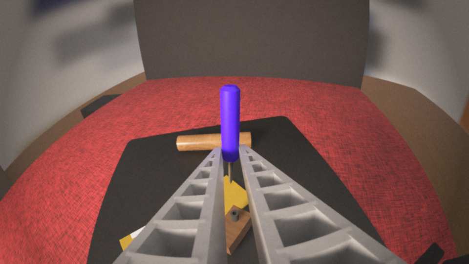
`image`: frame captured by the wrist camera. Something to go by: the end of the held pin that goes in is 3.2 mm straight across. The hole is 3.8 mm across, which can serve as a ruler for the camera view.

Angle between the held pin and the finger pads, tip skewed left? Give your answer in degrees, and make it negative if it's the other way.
6
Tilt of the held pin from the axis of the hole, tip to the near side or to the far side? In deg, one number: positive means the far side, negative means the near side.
-7
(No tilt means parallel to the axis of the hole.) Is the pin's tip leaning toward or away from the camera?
It's leaning toward the camera.
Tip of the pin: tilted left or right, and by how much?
Left by 5°
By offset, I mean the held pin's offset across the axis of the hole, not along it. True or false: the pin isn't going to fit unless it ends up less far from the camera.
True
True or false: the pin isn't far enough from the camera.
False
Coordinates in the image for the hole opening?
(234, 213)
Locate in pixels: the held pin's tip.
(230, 183)
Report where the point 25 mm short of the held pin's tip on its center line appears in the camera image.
(230, 154)
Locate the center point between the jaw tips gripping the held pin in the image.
(230, 152)
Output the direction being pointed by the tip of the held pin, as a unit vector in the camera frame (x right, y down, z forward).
[-0.01, 0.90, 0.45]
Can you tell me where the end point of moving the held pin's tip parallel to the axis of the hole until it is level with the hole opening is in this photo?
(234, 210)
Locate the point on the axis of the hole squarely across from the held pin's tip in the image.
(231, 186)
